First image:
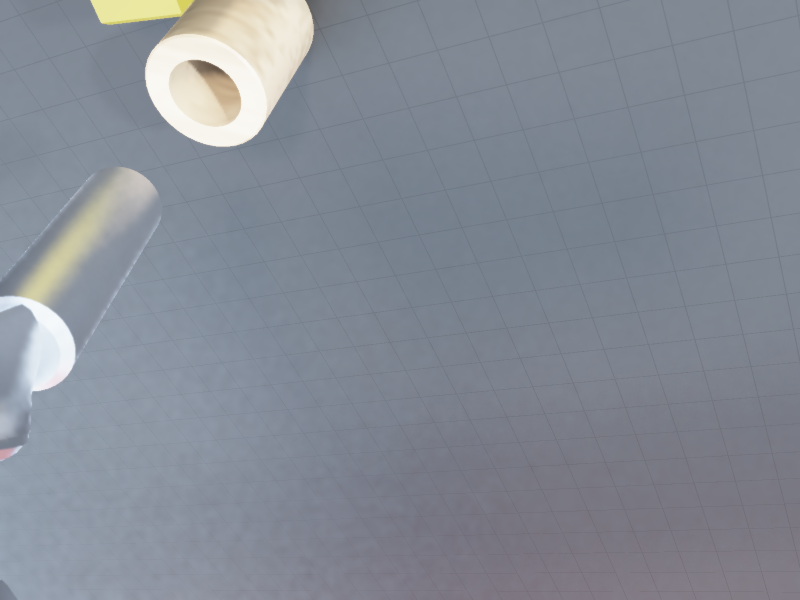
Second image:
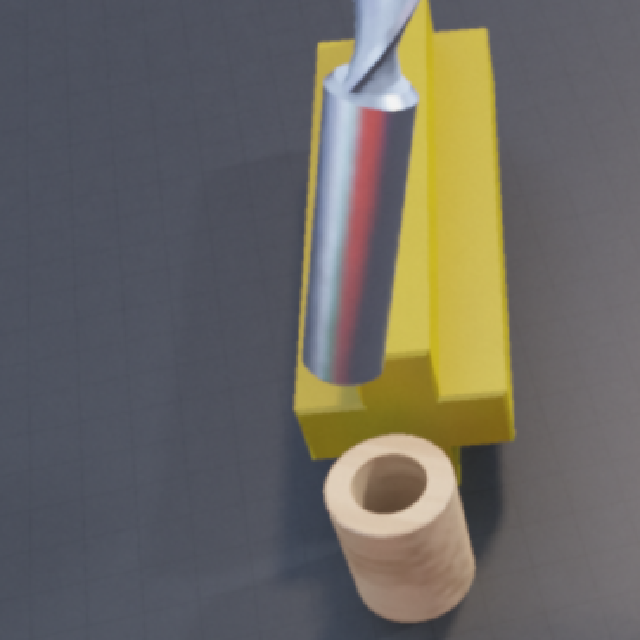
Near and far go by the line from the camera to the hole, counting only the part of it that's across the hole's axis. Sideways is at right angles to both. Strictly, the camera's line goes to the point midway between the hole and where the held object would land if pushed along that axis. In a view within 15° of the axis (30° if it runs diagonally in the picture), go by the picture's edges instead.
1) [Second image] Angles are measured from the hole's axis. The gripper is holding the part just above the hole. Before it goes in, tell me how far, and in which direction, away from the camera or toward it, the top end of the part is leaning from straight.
10 degrees, away from the camera

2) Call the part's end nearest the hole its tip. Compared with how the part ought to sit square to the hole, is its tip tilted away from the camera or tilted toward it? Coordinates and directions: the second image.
Toward it

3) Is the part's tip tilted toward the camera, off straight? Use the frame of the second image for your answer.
Yes.

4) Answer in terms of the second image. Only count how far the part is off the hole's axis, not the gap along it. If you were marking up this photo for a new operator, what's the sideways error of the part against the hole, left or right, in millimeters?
Left, 1.8 mm

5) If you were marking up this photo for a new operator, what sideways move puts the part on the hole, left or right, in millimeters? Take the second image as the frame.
Right, 1.8 mm

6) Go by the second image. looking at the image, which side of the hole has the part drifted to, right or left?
left

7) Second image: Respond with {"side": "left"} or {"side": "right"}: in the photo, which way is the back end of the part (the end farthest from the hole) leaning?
{"side": "right"}

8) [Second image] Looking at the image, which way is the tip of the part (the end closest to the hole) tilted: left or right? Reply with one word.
left
